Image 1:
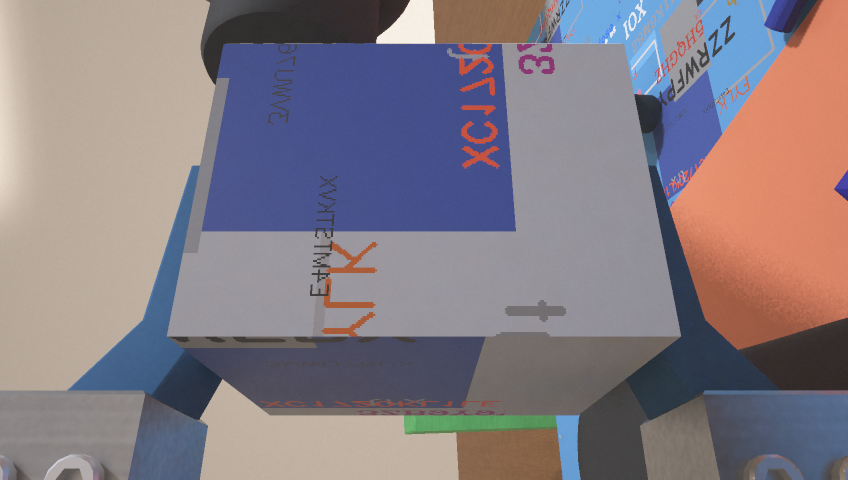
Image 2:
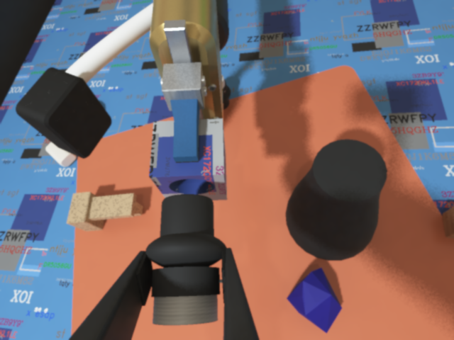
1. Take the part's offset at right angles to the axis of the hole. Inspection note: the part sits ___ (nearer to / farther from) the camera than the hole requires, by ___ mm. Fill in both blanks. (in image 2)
Nearer to, 15.3 mm

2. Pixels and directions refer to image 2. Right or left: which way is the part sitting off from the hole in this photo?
left

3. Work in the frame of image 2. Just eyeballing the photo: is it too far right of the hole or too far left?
It's too far left.
